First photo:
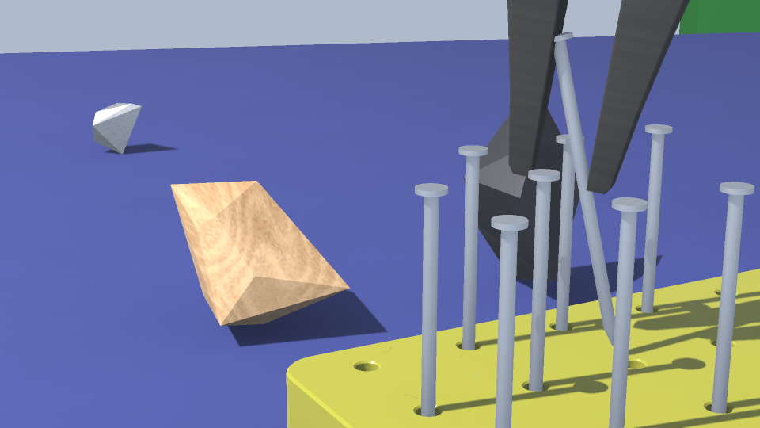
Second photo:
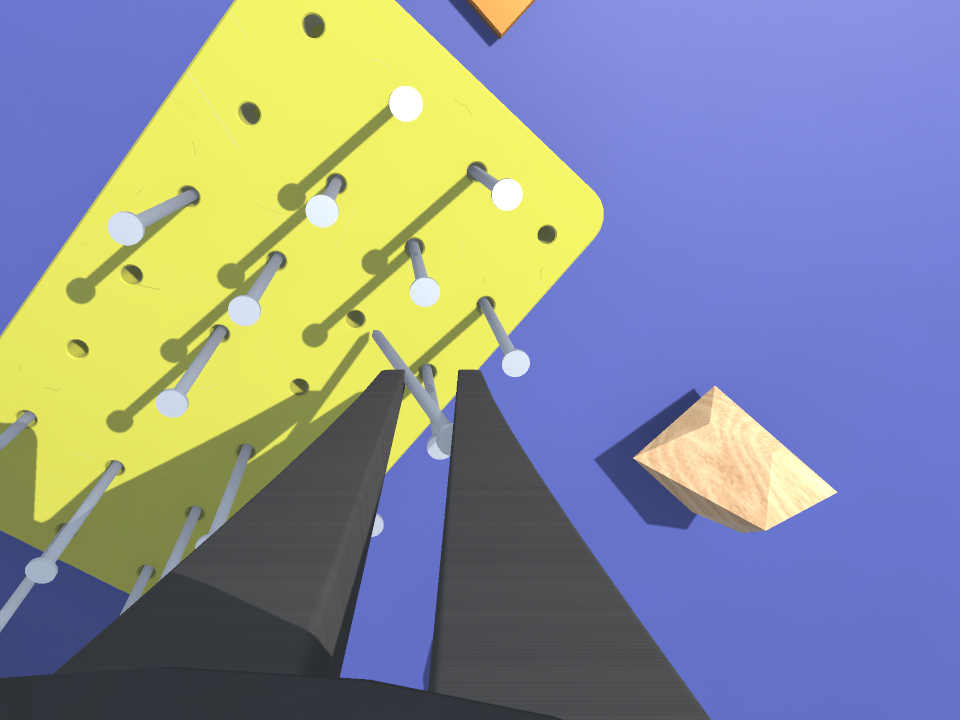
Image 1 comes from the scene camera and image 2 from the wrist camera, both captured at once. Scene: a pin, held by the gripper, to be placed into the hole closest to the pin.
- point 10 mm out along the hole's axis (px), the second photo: (353, 332)
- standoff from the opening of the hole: 2.3 mm
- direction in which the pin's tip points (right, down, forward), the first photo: [0.20, 0.96, 0.18]
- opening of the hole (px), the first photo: (633, 363)
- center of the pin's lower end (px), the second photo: (373, 330)
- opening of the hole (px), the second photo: (355, 319)

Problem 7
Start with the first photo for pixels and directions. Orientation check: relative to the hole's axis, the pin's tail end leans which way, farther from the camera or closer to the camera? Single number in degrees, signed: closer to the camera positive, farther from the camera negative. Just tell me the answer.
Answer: -1.6
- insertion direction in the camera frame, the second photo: [-0.14, -0.36, 0.92]

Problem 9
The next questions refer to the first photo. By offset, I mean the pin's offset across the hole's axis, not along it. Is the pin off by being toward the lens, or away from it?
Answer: Away from the lens, 3.1 mm.

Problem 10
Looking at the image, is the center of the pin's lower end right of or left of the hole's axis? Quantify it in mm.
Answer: 4.3 mm left

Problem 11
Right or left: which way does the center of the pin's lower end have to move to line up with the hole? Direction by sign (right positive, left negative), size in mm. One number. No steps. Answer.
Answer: 4.3
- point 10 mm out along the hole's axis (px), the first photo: (636, 316)
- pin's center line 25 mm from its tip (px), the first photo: (592, 228)
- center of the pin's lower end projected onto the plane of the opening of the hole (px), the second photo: (373, 327)
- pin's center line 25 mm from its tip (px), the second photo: (397, 363)

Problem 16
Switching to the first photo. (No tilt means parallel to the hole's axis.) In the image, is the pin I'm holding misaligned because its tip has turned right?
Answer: Yes
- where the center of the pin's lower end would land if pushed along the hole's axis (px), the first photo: (612, 356)
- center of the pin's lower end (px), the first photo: (613, 345)
